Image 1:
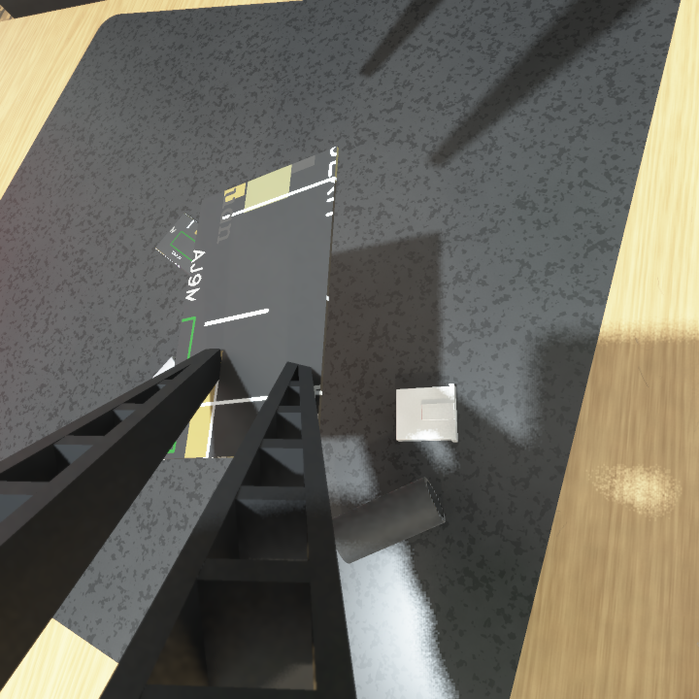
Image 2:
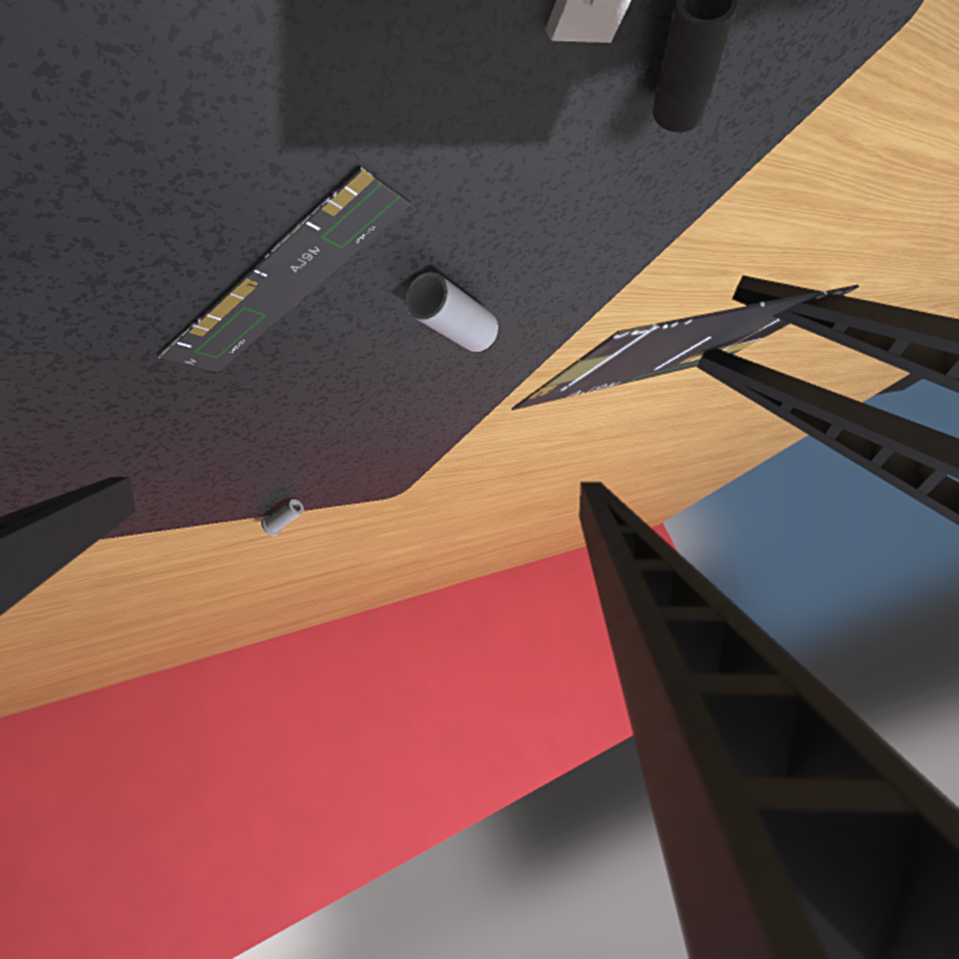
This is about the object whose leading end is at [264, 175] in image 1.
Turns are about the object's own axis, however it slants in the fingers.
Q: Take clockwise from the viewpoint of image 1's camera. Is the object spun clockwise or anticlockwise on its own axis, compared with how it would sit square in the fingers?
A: Anticlockwise

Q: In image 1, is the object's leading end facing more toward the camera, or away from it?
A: Away
